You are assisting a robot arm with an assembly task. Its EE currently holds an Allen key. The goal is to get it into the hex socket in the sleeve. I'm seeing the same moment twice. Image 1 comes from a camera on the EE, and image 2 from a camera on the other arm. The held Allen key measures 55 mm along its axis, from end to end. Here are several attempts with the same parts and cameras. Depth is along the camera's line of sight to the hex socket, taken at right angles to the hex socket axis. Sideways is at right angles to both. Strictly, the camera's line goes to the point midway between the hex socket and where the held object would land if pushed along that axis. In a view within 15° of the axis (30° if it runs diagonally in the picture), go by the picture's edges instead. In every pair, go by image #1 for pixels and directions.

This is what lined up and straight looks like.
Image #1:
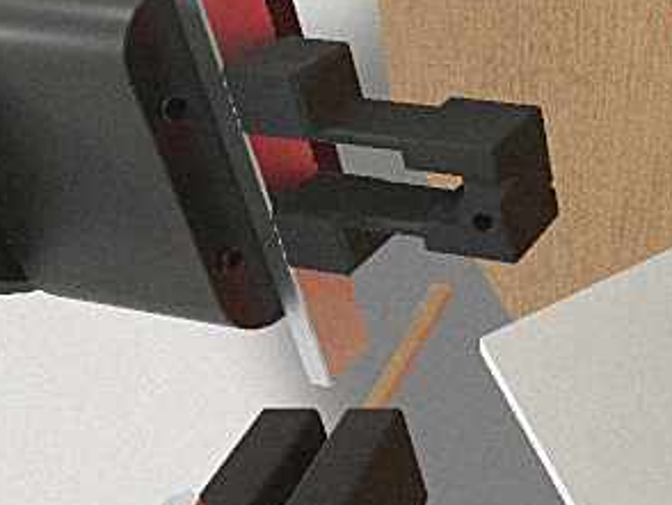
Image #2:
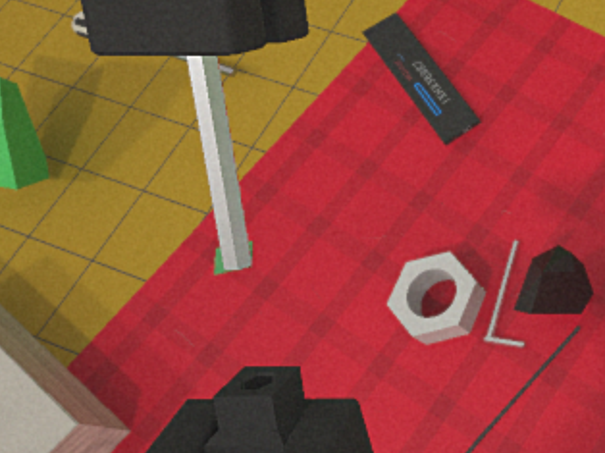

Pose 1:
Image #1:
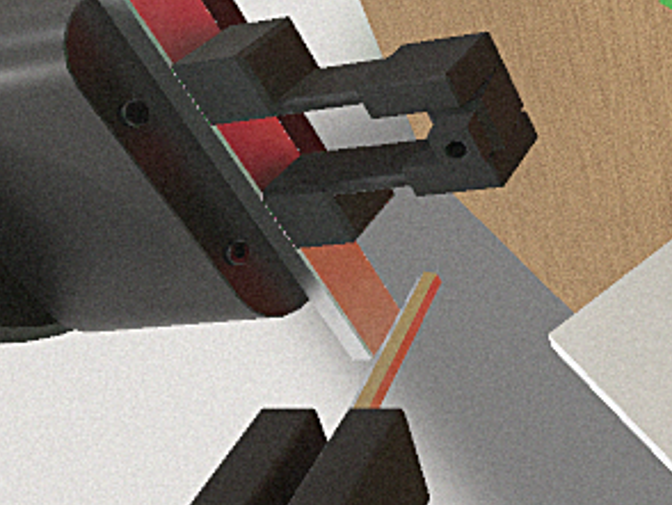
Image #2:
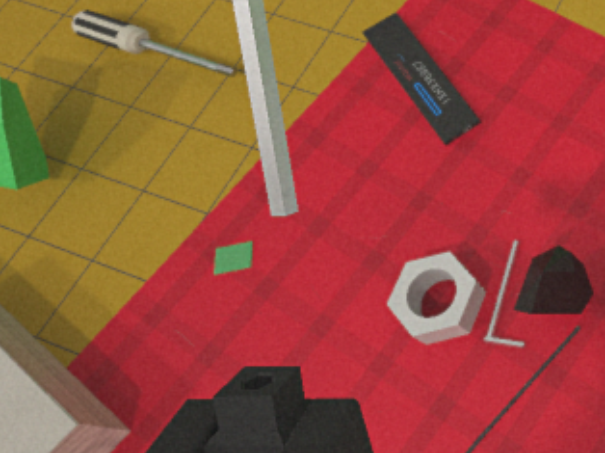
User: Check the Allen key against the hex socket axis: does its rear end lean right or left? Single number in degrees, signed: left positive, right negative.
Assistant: 2.1
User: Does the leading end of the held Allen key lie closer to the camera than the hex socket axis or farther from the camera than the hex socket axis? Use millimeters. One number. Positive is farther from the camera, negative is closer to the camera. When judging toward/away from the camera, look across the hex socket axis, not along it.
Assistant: 5
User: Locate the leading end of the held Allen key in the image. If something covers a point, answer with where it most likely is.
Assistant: [430, 278]

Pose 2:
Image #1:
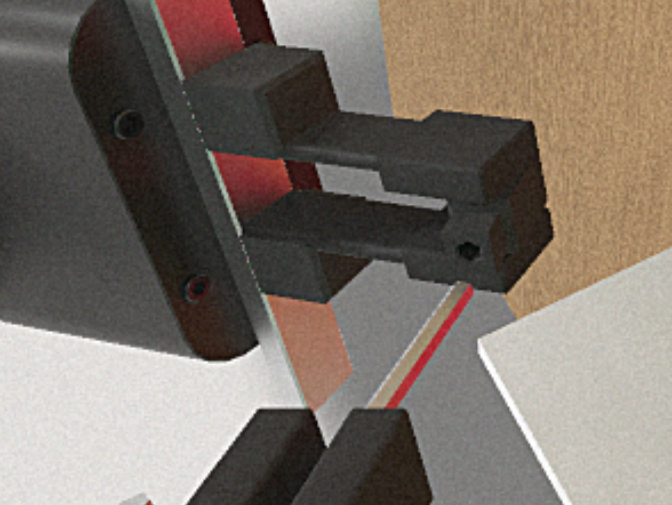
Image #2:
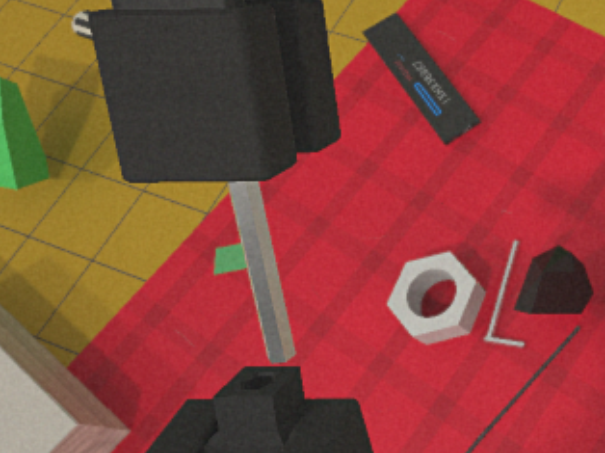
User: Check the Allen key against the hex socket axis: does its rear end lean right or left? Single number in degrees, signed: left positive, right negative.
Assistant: 4.2
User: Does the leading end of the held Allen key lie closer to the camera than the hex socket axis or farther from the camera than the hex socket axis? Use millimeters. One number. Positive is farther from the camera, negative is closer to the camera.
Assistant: 3
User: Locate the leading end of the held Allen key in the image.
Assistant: [463, 288]
